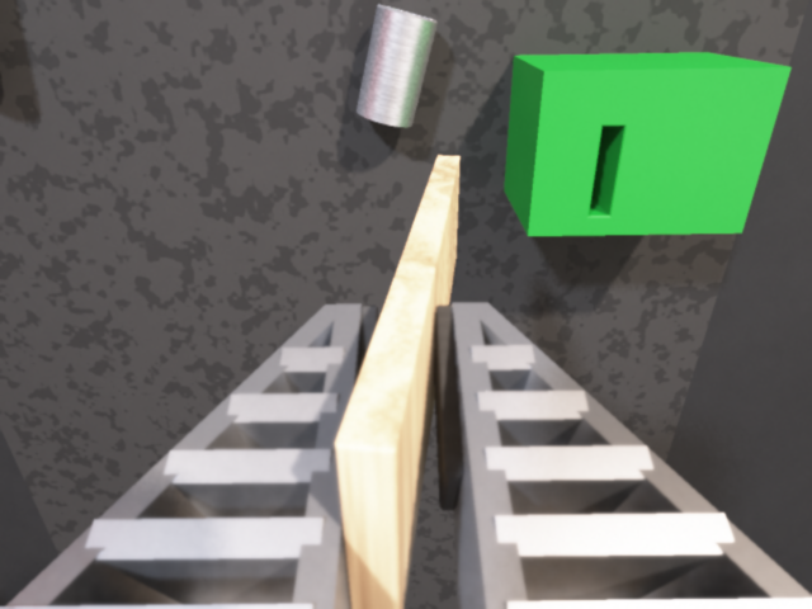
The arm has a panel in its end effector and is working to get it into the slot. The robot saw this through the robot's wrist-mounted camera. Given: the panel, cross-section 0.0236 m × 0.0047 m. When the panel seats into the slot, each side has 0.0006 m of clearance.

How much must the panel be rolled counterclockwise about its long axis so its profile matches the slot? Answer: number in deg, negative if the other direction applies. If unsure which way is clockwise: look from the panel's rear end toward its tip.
0
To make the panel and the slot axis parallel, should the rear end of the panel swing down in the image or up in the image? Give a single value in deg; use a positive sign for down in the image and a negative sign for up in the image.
0
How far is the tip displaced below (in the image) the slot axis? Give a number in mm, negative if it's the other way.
0
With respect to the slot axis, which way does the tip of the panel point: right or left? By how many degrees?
right, 8 degrees
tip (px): (447, 208)
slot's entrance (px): (606, 173)
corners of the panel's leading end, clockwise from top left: (438, 155), (459, 155), (456, 257), (436, 256)
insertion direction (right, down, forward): [0.00, -0.48, 0.88]
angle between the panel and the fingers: 25 degrees
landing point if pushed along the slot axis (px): (439, 171)
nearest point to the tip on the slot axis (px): (649, 210)
